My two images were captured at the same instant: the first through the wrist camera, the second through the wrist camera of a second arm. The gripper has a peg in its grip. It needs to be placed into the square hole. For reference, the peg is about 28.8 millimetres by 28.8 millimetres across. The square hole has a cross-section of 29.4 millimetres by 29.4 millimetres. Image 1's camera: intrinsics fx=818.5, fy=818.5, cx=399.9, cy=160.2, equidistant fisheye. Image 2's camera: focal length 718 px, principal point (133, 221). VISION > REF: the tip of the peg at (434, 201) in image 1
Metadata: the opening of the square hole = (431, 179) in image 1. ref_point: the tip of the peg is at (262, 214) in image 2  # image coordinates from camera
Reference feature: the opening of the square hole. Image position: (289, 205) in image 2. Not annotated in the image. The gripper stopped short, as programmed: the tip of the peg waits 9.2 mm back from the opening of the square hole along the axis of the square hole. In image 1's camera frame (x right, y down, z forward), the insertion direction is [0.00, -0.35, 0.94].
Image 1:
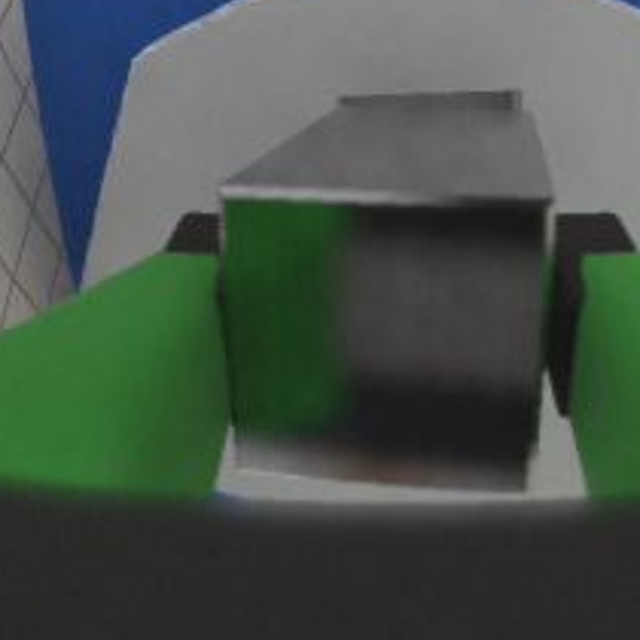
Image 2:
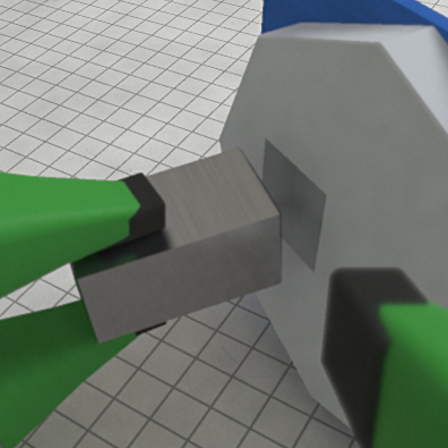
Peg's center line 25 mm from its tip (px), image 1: (417, 249)
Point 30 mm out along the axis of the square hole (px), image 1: (439, 266)
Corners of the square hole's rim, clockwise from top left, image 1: (336, 96), (522, 90), (519, 256), (347, 262)
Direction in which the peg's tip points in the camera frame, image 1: [0.12, -0.19, 0.97]
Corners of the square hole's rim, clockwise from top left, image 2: (265, 137), (326, 195), (314, 273), (259, 213)
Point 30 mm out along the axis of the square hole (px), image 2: (198, 239)
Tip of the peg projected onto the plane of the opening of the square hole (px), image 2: (289, 204)
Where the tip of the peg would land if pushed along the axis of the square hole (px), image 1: (432, 178)
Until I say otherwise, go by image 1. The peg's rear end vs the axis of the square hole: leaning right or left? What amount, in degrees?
6.1 degrees left
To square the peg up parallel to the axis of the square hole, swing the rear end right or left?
Right
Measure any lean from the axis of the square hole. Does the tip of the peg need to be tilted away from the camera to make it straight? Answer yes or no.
no
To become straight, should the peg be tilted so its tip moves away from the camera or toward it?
It should be tilted so its tip moves toward the camera.
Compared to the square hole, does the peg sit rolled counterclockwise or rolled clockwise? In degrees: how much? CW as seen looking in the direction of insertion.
2.2 degrees clockwise
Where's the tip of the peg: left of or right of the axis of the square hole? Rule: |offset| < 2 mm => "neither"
neither
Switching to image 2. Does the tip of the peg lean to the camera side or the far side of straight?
It leans to the camera side, by 11.5°.
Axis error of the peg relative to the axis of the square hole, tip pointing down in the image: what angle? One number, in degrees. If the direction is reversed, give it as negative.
2.5
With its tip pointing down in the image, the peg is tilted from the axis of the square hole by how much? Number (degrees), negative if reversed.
2.5
